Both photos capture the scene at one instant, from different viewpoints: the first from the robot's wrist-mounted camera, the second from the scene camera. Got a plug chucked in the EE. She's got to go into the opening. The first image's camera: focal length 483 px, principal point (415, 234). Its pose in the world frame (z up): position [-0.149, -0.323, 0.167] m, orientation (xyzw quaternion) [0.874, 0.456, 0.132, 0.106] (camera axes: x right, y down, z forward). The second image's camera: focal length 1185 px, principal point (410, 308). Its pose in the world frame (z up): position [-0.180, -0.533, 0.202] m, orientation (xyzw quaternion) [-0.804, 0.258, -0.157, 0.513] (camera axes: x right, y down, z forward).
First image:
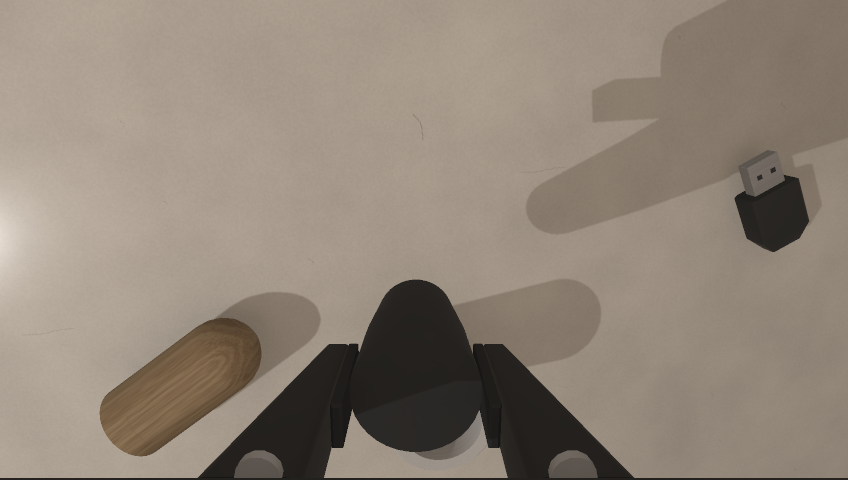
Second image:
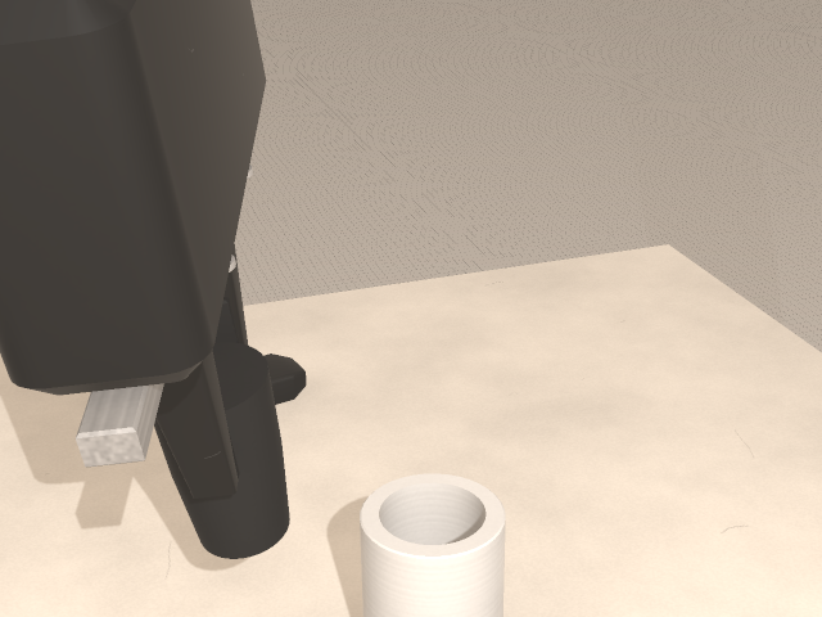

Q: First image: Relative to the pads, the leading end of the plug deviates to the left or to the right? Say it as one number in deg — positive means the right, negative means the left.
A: 0.0

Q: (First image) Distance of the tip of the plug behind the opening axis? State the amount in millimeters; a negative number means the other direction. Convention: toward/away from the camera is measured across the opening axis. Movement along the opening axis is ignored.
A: -40.9

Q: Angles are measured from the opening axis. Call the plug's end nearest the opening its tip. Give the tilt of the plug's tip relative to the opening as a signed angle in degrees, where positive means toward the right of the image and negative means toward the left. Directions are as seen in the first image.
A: +5.9°

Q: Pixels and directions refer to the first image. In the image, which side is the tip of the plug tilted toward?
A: Right

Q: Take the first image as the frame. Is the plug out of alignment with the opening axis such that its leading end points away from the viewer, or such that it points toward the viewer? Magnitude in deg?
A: away, 8.0°

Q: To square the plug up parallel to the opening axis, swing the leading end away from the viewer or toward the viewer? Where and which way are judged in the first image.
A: toward

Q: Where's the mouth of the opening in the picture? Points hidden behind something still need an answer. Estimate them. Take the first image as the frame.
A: (443, 427)

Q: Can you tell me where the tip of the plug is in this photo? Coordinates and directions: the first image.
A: (415, 314)

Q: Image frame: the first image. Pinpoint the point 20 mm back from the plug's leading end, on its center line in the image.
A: (415, 348)

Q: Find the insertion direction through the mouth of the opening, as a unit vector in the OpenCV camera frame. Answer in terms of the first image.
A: [-0.13, -0.31, 0.94]

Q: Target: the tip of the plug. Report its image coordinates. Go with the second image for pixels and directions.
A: (244, 525)

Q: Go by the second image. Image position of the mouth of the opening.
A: (432, 512)

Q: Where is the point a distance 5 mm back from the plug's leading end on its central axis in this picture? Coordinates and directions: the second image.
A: (240, 508)

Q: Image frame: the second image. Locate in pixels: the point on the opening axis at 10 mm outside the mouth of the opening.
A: (432, 474)

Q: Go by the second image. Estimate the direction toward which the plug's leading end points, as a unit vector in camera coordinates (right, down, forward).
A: [0.12, 0.83, 0.54]

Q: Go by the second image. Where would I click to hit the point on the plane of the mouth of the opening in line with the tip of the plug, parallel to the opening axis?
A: (246, 541)

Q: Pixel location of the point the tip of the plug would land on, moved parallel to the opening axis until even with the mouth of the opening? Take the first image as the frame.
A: (413, 307)
